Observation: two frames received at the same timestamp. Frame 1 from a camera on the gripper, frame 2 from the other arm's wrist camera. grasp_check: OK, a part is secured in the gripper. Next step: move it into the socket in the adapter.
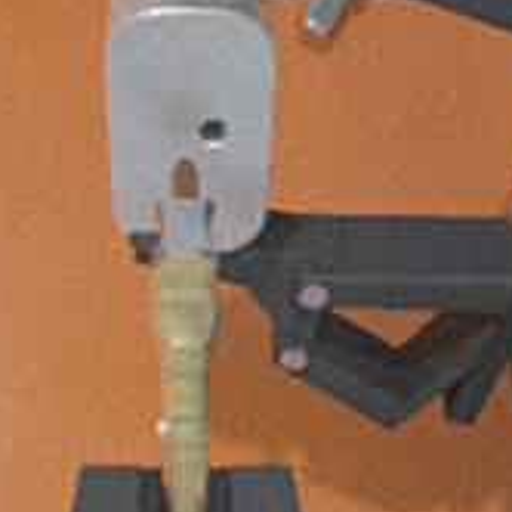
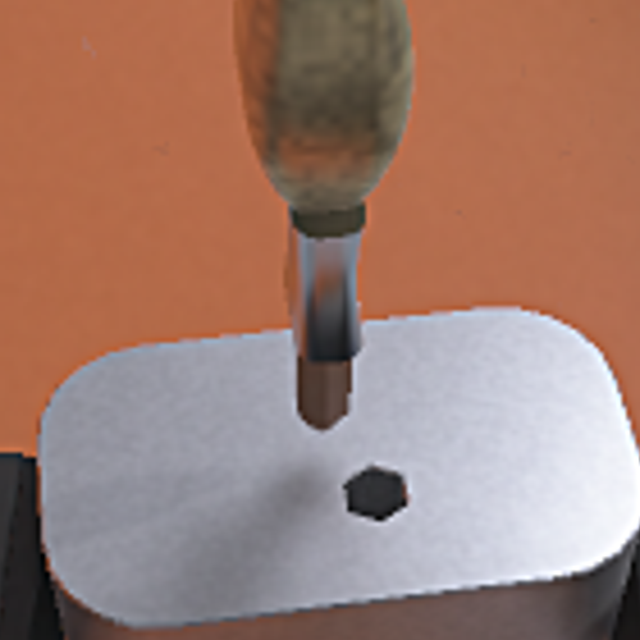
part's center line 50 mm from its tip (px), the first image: x=185, y=429
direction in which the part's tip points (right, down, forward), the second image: [-0.01, 0.57, 0.82]
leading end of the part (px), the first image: x=184, y=160
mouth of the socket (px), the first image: x=213, y=132
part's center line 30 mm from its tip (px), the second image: x=322, y=57
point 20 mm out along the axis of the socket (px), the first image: x=214, y=224
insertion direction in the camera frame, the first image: [0.01, -0.79, 0.62]
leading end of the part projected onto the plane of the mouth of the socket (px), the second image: x=322, y=448
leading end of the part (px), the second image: x=322, y=423
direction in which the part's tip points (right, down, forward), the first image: [0.00, -0.79, 0.62]
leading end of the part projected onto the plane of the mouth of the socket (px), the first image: x=184, y=149
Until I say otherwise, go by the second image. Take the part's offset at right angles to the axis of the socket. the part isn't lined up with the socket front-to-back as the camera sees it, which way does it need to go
forward, toward the camera
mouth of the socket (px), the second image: x=375, y=492
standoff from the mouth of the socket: 2.6 mm
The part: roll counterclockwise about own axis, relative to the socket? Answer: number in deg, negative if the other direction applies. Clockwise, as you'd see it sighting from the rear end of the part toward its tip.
0
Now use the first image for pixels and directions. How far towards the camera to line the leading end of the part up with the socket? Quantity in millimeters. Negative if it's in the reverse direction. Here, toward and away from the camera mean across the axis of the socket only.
2.8
